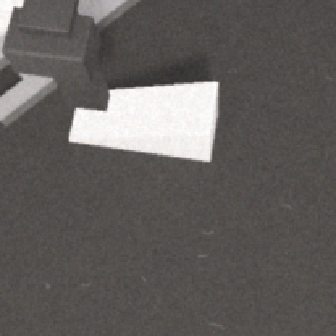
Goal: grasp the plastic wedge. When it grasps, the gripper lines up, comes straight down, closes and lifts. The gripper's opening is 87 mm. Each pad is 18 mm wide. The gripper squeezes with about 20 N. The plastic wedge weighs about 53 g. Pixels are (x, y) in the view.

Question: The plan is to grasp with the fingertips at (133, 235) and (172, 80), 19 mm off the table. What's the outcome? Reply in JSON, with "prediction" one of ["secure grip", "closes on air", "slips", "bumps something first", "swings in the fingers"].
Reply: {"prediction": "secure grip"}
